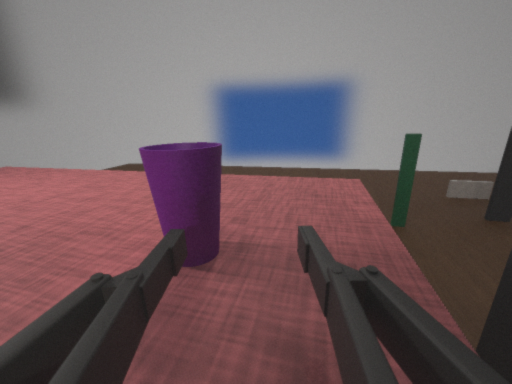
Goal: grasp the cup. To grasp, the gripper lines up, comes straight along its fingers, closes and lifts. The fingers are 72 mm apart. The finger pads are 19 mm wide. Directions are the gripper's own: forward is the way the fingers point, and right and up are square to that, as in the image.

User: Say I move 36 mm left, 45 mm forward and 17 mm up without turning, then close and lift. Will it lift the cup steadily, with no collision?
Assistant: No.

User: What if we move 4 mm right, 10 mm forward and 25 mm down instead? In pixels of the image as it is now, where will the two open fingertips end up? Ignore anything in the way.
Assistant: (199, 265) and (298, 262)

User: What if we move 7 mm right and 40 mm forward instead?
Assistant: (208, 216) and (296, 214)
